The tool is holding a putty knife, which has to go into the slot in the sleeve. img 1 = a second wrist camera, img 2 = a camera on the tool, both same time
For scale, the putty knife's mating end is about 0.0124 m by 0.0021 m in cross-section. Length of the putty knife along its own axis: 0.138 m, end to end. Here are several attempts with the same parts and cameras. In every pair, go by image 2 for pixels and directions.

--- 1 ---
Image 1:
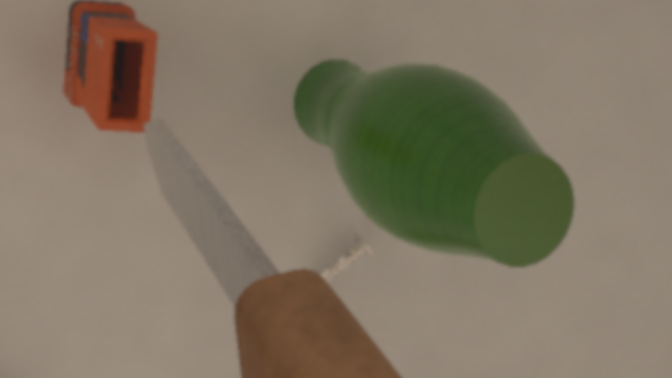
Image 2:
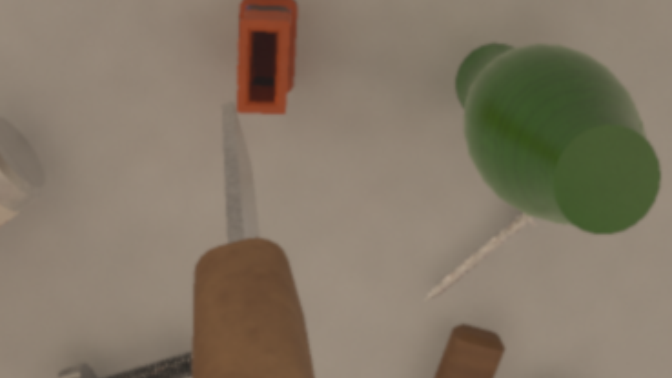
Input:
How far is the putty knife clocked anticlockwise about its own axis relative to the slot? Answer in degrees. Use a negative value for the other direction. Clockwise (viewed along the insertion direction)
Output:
17
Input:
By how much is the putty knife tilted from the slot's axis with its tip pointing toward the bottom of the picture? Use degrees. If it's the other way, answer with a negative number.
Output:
-8
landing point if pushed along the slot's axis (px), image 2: (246, 78)
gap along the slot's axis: 47.7 mm

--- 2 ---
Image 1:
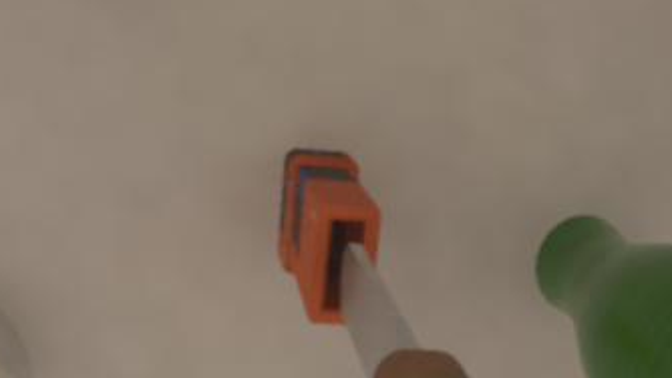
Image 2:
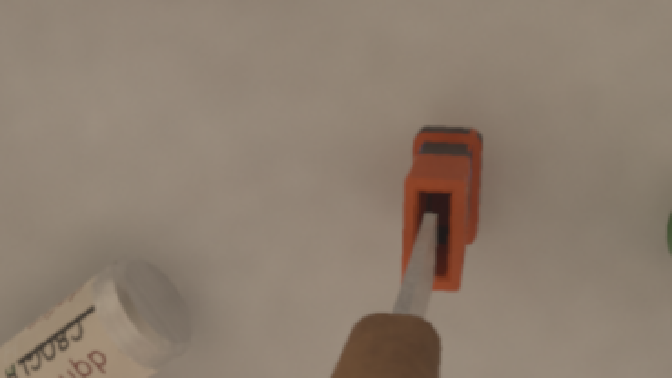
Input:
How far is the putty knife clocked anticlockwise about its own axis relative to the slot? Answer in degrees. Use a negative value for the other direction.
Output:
0
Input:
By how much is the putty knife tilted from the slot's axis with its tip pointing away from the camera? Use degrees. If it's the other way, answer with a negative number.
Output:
0
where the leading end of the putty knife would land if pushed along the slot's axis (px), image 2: (433, 235)
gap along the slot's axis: 0.2 mm
